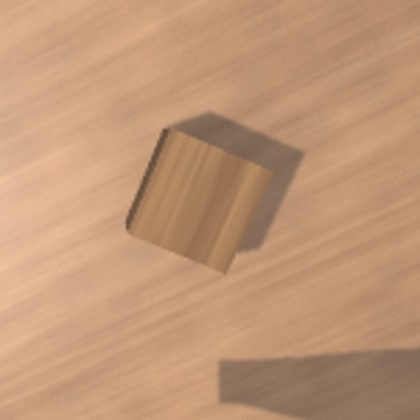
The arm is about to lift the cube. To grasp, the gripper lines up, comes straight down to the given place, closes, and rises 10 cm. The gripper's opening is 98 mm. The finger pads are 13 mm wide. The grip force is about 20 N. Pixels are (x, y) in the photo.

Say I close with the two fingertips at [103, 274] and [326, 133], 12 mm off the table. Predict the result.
It's held firmly, and lifts cleanly.
